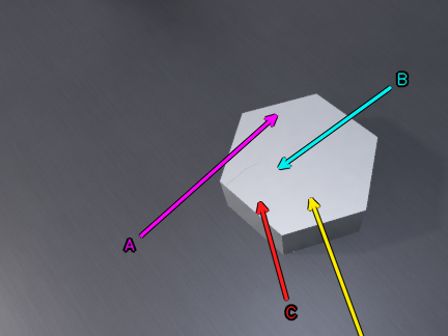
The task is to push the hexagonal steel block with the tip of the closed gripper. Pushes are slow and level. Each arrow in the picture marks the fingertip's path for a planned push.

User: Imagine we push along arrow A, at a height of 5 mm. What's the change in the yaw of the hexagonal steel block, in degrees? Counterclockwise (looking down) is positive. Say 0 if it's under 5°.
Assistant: -24
